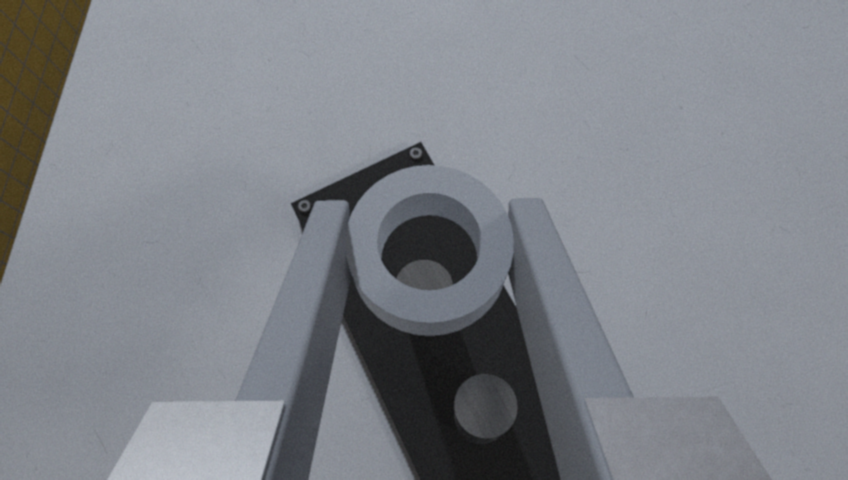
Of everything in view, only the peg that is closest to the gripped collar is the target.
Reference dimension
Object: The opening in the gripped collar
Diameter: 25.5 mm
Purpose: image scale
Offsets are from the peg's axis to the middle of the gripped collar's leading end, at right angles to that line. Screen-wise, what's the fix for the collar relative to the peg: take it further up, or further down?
Take it further up on the screen.

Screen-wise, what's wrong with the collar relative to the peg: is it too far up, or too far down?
It's too far down on the screen.

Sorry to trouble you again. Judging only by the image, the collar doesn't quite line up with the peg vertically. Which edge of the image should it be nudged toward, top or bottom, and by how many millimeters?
Top, 11.7 mm

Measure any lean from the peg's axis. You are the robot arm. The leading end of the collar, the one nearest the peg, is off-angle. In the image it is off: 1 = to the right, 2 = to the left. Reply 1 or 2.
2

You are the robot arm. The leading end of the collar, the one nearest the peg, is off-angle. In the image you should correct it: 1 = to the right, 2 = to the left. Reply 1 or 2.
1

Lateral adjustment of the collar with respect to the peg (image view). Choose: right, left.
Left

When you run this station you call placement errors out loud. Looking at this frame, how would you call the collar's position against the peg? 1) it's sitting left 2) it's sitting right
2

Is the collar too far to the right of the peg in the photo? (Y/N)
Y
